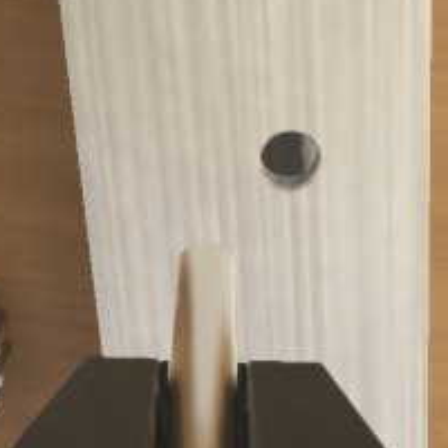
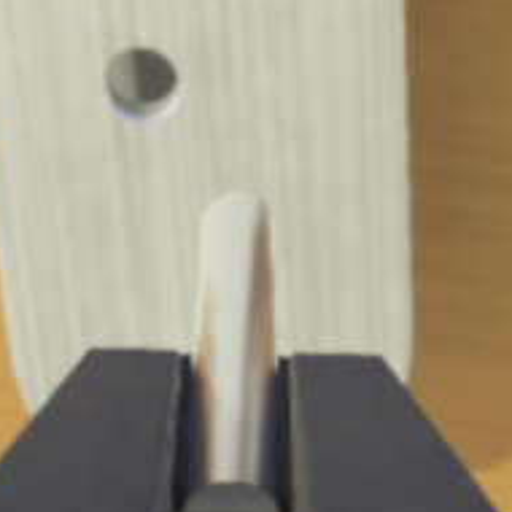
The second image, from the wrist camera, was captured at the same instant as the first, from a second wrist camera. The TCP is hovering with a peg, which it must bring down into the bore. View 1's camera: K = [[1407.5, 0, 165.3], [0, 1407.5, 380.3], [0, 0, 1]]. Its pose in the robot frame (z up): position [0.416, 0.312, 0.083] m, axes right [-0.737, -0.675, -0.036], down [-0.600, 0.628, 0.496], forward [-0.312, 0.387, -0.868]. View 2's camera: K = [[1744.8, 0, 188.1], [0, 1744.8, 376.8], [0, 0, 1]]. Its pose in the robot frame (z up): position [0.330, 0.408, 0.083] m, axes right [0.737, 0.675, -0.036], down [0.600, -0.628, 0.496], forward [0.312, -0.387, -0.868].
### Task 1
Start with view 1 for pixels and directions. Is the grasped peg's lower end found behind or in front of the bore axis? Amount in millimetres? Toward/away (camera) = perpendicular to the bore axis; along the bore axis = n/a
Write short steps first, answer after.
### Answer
View 1: tip at (205, 267), bore at (289, 161)
View 2: tip at (238, 225), bore at (142, 84)
Let g be the gap along the axis, d the offset away from view 1's camera, and s the offset to the right in view 1
s ≈ -10.3 mm
In view 1 it looks 10.2 mm out along the axis: 0.36 g + 0.93 d + 0.07 s = 10.2
In view 2 it looks 10.5 mm out along the axis: 0.35 g - 0.91 d + 0.22 s = 10.5
Solving: g = 33.4 mm, d = -1.2 mm
Final answer: 1.2 mm in front

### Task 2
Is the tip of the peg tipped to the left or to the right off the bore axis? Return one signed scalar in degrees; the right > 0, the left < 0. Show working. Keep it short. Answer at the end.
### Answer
Tip at (205, 267)
30 mm back along its center line: (202, 409)
If it were straight, that would be at (202, 409)
The difference has a component of 0.0 px to the left
At about 11.12 px/mm, that's 0.0 / 11.12 = 0.0 mm
Its back end leans asin(0.0 / 30) = 0° that way
Final answer: 0

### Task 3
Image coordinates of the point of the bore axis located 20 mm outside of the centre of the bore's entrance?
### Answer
(296, 222)

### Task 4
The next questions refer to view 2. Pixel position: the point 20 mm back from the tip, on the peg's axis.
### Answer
(235, 334)

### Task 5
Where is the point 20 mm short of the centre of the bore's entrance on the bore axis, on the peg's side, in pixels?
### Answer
(129, 159)

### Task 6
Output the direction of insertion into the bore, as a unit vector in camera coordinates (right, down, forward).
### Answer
[0.04, -0.50, 0.87]

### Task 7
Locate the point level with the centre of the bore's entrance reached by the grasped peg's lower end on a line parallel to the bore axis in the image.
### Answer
(242, 89)

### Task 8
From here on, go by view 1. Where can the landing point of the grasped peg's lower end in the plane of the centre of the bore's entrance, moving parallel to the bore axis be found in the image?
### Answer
(208, 156)
